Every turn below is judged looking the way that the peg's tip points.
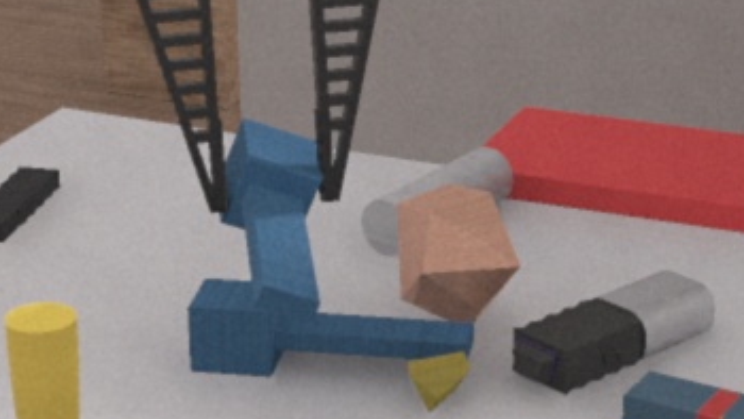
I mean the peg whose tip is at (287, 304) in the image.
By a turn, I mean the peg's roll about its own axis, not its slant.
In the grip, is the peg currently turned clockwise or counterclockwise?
Counterclockwise
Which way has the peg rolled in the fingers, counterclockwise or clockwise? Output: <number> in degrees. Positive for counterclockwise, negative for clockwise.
+22.5
